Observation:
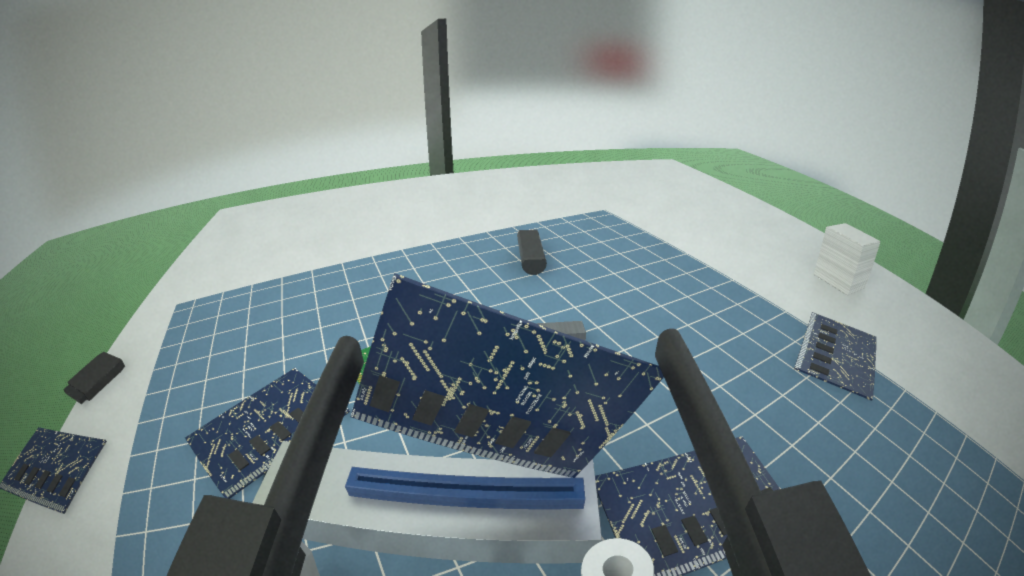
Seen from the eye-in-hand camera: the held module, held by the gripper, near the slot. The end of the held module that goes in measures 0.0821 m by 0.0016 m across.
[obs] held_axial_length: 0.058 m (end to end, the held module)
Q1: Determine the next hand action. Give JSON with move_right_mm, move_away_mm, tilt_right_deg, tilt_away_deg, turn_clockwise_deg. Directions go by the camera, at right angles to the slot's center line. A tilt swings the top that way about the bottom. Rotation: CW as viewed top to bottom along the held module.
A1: {"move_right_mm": -4.0, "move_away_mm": 0.9, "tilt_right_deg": -24, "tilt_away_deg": 7, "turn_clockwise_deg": 3}
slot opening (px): (461, 485)
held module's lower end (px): (468, 451)
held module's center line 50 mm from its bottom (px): (531, 348)
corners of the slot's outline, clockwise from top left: (360, 474), (570, 485), (570, 490), (359, 479)
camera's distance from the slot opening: 17.3 cm
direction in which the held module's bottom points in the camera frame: [-0.40, 0.78, 0.48]
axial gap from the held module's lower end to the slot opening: 21 mm
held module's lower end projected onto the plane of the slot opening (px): (472, 486)
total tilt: 25°
